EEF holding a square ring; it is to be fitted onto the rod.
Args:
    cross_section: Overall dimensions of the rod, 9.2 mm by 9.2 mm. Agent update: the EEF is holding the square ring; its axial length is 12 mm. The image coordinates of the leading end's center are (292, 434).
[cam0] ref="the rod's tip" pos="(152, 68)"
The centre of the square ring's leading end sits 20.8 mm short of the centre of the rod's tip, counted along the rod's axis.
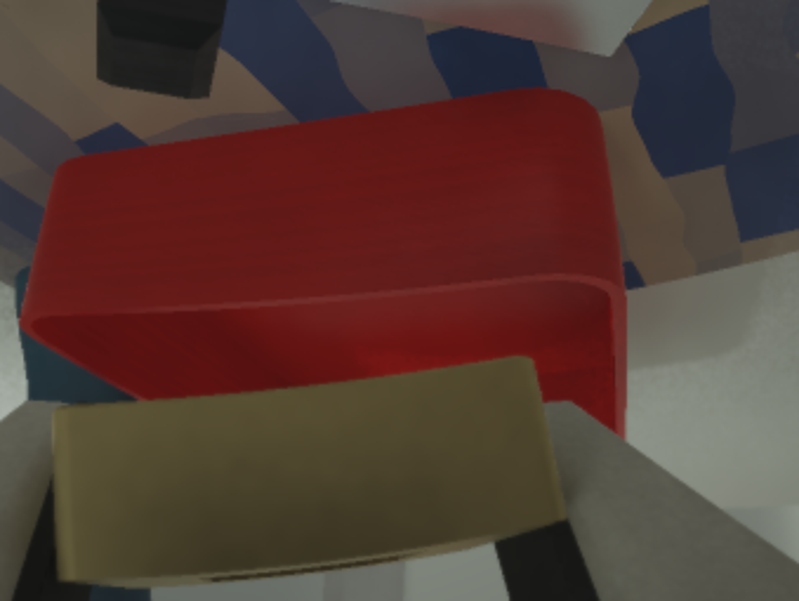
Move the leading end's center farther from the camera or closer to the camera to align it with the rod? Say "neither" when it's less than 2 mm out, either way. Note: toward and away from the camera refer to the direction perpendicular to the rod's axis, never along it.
Closer
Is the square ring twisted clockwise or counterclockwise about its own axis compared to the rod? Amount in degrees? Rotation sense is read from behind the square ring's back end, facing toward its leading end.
10.1° counterclockwise
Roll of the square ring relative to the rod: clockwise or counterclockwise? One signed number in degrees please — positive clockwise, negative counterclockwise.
-10.1
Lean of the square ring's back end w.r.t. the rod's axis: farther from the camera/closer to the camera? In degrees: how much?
0.1° farther
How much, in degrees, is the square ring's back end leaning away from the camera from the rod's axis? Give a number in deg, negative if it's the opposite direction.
0.1
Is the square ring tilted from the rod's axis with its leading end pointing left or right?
Left
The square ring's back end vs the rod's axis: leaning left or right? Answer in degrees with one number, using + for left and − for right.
-11.1
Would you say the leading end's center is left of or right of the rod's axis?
Right
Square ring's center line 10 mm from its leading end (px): (306, 547)
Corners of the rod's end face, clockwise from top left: (112, 35), (197, 50), (189, 99), (111, 85)
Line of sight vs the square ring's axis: 79.1°
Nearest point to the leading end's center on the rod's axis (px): (98, 335)
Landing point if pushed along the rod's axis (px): (308, 221)
